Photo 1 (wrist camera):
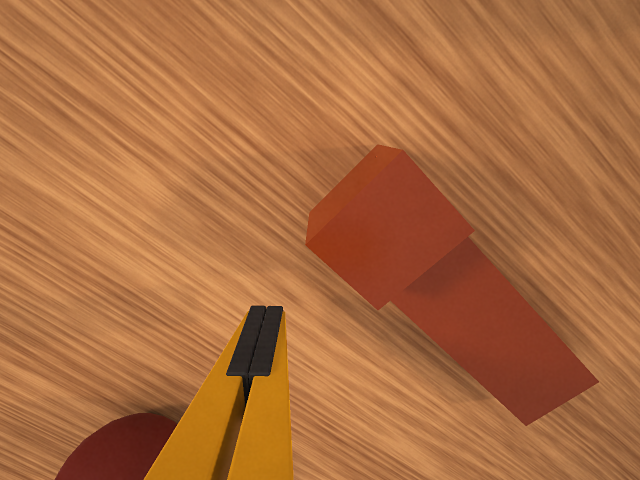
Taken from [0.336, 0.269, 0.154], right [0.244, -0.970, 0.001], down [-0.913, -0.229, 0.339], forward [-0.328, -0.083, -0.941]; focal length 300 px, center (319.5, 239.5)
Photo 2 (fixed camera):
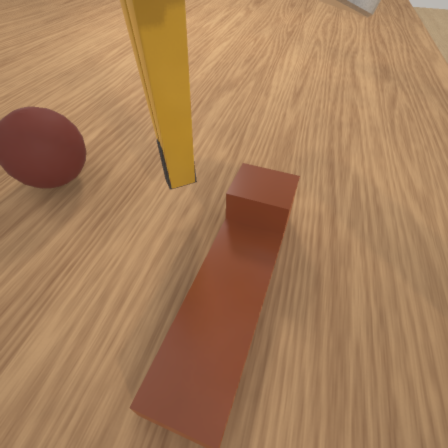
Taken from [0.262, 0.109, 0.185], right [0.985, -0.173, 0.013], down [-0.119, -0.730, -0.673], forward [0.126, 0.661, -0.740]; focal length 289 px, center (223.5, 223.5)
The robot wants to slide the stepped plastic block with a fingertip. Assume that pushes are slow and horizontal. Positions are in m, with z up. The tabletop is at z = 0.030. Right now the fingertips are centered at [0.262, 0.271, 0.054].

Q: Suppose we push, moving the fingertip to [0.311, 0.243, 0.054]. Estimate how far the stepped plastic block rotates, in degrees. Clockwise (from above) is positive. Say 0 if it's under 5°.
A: 18

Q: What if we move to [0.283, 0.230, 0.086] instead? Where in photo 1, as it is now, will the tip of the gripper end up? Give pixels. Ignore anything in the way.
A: [407, 361]

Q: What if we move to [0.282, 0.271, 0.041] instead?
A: [282, 266]

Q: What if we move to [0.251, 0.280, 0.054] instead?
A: [241, 343]

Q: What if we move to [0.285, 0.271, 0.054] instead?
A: [280, 273]

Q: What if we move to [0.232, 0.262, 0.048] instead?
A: [279, 376]

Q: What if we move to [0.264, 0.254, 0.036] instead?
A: [313, 304]
